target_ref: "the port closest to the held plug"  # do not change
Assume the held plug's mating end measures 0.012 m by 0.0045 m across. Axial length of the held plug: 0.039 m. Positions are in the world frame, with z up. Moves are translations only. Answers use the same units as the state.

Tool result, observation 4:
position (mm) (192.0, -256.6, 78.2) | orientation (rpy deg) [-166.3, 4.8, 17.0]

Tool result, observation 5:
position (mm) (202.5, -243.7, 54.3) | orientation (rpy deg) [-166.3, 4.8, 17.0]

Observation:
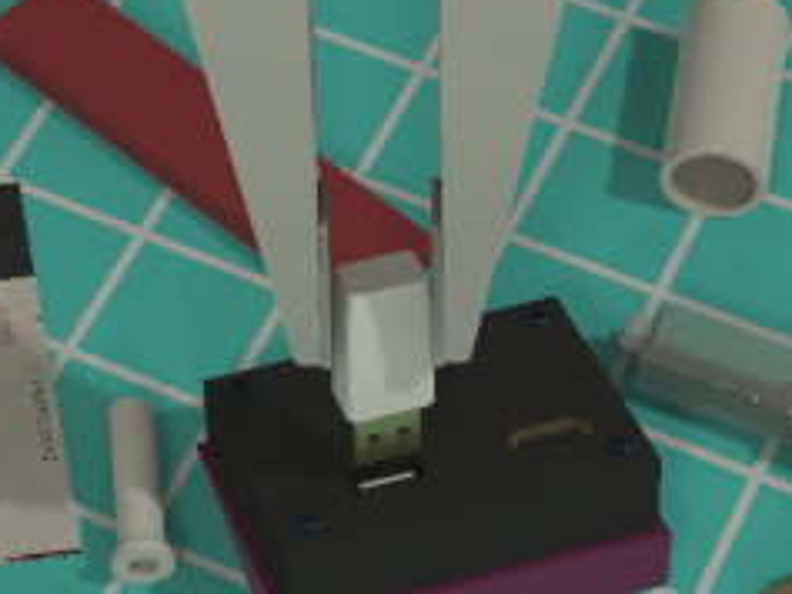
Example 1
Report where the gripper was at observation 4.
(192.0, -256.6, 78.2)
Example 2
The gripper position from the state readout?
(202.5, -243.7, 54.3)
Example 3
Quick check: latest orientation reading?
[-166.3, 4.8, 17.0]
